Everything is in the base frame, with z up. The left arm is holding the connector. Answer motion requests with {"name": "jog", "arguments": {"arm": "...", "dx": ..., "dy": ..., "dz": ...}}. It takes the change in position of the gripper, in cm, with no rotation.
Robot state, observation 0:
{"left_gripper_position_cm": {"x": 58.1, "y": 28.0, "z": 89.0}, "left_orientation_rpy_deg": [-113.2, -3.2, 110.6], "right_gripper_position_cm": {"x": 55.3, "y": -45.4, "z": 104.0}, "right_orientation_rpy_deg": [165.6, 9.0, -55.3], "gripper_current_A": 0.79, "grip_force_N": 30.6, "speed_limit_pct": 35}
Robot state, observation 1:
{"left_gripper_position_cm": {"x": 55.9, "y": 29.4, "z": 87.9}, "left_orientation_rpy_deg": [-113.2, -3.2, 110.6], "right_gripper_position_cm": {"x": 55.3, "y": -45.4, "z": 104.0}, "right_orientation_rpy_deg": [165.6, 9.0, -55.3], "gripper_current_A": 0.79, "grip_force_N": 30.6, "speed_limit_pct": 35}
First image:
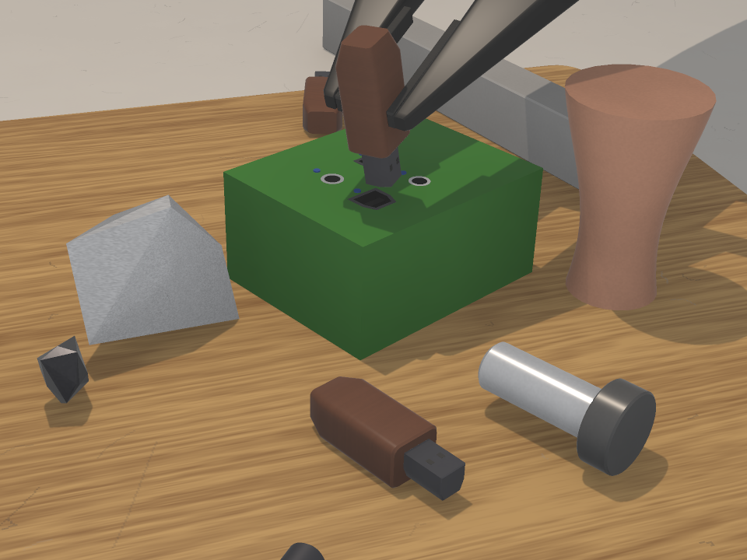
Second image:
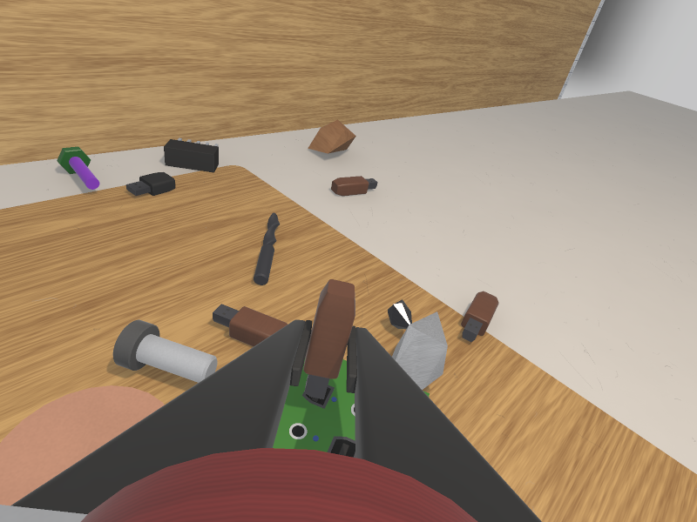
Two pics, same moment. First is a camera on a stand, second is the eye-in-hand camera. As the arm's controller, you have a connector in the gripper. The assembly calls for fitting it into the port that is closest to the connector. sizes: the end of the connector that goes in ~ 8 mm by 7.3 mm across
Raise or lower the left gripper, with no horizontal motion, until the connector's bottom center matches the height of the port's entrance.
{"name": "jog", "arguments": {"arm": "left", "dx": 0.0, "dy": 0.0, "dz": -0.5}}
